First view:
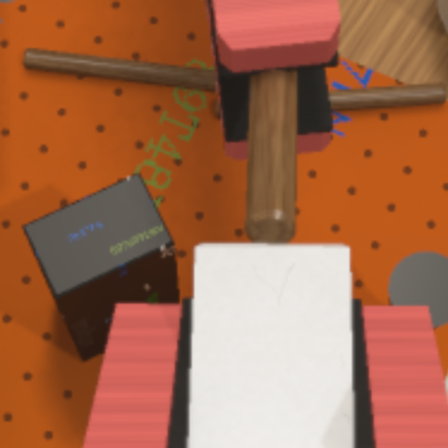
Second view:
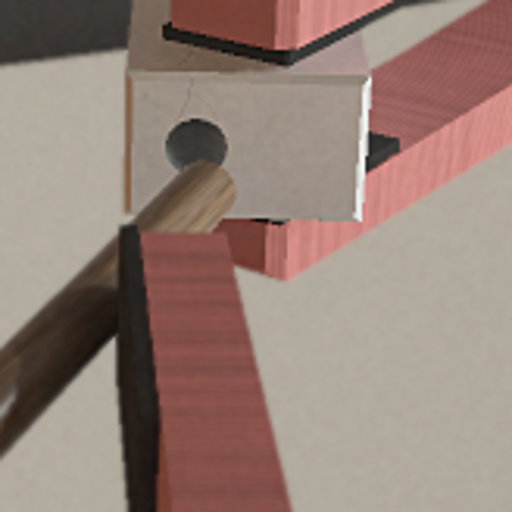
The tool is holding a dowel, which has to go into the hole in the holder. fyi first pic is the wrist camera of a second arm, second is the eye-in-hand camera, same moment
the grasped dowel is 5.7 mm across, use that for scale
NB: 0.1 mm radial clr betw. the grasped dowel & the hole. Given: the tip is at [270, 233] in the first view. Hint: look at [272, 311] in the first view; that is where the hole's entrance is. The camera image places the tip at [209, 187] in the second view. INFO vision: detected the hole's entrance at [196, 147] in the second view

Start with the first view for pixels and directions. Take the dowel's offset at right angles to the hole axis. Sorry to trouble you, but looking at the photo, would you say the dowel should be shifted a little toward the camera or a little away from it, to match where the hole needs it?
away
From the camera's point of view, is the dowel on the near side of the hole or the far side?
The near side.
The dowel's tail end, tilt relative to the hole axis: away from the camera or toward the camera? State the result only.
Away
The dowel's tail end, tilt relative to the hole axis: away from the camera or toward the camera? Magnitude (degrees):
Away, 20 degrees
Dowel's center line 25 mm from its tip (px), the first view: [273, 95]
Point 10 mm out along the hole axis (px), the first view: [273, 229]
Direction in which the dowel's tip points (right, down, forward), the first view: [-0.03, 0.68, -0.73]
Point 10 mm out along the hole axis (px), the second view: [195, 188]
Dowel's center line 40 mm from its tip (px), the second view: [26, 375]
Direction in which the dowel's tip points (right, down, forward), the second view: [0.45, -0.34, 0.83]
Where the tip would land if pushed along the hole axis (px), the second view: [208, 151]
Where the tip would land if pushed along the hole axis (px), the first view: [269, 306]
